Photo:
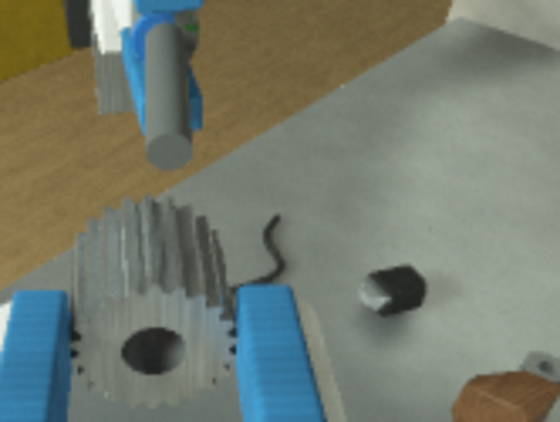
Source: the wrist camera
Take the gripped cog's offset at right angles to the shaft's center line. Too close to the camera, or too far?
Too close.
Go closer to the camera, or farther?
Farther.
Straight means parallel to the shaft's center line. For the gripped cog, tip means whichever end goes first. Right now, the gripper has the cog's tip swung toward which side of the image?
Left
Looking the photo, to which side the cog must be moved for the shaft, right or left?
Right
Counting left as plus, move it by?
-4.7 mm
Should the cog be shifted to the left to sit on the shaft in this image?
No
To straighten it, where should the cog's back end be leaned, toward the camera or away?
It should be leaned away from the camera.
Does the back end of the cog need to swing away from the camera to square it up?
Yes
